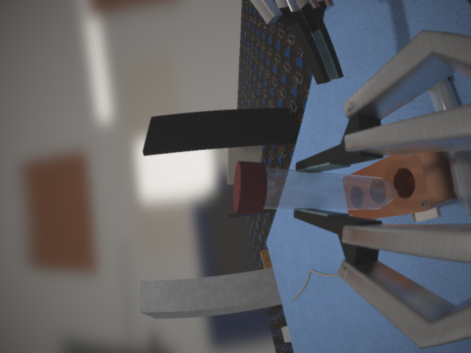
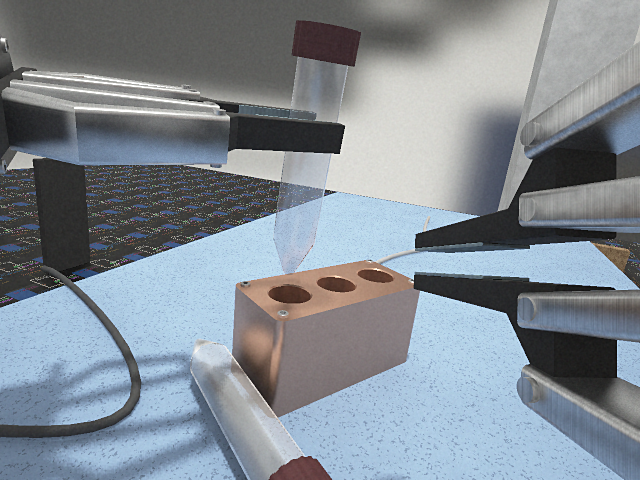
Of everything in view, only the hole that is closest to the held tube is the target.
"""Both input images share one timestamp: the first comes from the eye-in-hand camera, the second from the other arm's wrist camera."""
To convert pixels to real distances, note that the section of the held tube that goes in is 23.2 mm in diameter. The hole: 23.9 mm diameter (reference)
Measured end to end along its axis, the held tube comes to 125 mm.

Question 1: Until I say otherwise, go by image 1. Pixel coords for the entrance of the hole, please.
[403, 183]
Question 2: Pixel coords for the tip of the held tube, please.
[395, 193]
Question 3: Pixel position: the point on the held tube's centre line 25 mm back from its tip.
[374, 193]
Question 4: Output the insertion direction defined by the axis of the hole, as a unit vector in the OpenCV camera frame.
[0.99, -0.10, 0.14]
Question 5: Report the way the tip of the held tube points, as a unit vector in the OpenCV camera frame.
[0.99, 0.06, 0.13]
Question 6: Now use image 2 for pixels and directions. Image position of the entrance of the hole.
[289, 293]
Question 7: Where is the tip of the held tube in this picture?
[288, 272]
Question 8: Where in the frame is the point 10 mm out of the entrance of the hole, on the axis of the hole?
[291, 276]
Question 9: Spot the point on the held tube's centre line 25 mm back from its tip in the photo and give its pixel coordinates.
[295, 232]
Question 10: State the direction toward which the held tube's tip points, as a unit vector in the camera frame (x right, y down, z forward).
[-0.16, 0.89, 0.42]
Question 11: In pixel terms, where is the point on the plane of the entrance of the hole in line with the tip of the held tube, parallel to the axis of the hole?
[287, 288]
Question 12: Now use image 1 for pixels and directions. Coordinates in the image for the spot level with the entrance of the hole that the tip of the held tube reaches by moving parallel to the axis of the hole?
[402, 192]
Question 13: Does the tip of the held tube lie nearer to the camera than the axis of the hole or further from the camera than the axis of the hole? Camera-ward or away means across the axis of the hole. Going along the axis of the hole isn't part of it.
further
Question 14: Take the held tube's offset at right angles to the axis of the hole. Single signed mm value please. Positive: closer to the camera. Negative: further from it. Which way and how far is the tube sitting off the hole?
-2.3
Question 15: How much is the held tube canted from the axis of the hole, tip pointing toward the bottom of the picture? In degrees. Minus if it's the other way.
9
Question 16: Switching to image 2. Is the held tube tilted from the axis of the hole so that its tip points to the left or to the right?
left
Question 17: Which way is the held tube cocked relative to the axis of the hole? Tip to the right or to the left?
left
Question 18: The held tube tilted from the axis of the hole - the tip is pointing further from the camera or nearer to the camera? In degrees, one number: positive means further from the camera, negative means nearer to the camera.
8
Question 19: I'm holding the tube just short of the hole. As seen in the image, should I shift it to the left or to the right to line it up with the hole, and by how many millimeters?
To the right, 1.8 mm
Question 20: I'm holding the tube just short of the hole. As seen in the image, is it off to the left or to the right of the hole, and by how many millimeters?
To the left, 1.8 mm
